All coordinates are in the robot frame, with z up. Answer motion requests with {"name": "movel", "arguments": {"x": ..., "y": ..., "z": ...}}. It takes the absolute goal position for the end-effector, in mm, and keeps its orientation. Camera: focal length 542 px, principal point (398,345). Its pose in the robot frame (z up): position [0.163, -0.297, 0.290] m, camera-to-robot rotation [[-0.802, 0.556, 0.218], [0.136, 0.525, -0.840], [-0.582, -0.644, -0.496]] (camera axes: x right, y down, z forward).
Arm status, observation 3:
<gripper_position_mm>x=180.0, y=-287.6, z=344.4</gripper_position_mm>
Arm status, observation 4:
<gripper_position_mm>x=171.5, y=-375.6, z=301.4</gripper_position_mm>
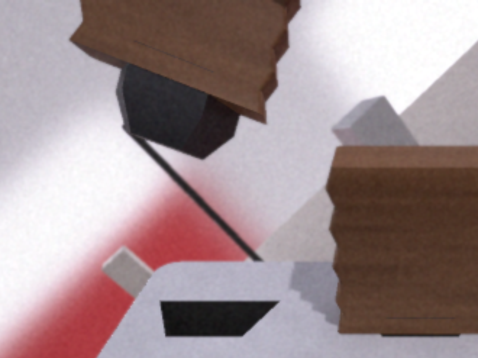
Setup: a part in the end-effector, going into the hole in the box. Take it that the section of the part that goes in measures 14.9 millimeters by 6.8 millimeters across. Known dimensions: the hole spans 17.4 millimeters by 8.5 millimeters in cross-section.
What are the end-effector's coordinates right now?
x=171.5, y=-375.6, z=301.4

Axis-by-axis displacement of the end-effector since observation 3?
x=-8.5, y=-88.0, z=-43.0

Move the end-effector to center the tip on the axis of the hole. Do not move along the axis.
{"name": "movel", "arguments": {"x": 169.8, "y": -368.1, "z": 299.1}}
